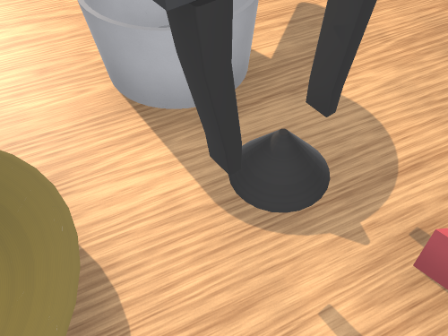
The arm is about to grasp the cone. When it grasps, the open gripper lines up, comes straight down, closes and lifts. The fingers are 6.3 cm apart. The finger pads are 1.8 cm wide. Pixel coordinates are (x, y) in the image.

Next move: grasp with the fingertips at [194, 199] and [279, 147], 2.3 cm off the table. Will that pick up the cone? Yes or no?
No
